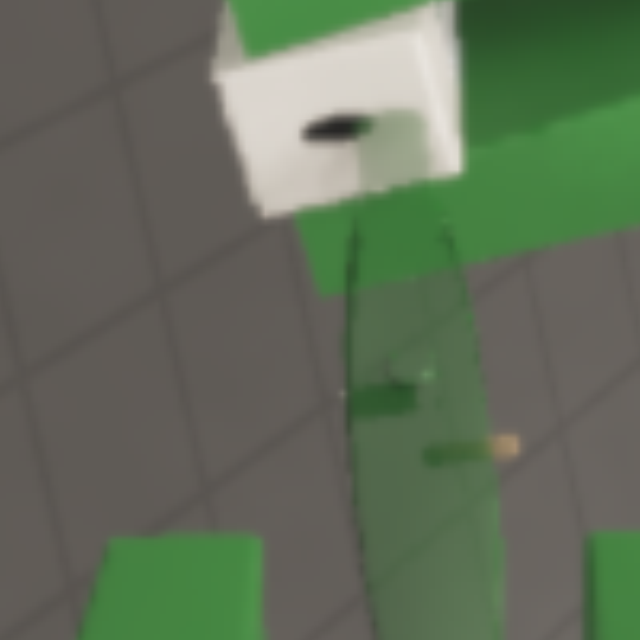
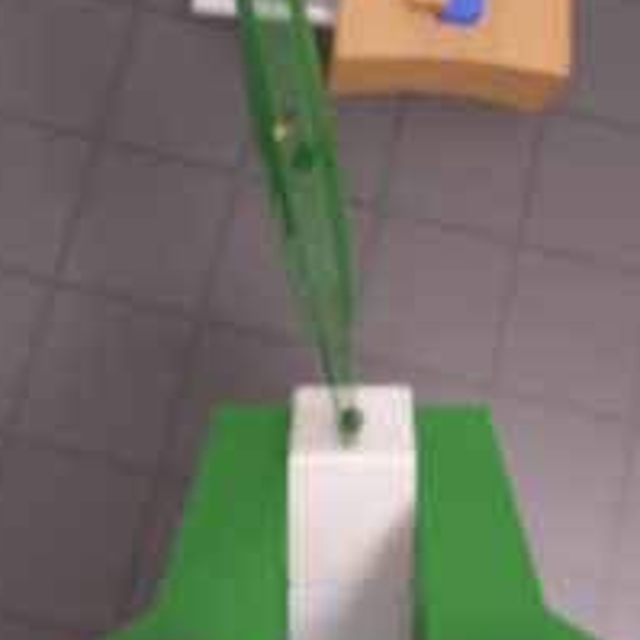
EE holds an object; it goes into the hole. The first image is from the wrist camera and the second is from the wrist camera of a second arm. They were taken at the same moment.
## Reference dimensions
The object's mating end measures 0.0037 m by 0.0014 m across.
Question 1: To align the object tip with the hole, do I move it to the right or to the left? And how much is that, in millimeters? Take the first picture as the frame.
Left, 3 mm

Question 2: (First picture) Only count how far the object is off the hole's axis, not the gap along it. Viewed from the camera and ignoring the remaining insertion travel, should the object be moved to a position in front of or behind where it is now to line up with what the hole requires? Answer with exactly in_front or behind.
behind

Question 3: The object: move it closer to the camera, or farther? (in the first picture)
Farther

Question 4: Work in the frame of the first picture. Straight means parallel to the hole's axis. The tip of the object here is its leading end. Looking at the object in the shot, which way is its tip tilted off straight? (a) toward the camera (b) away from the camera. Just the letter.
a

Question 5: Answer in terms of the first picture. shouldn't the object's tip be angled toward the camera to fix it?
no
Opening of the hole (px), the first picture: (337, 128)
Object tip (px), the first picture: (390, 120)
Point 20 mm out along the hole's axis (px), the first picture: (326, 351)
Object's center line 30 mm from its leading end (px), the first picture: (432, 577)
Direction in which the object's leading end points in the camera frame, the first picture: [-0.08, -0.49, 0.87]
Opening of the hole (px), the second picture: (352, 419)
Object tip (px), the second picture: (351, 434)
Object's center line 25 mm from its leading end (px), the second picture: (285, 85)
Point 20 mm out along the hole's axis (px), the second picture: (354, 143)
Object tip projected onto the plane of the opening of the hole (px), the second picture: (350, 438)
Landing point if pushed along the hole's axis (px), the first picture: (390, 117)
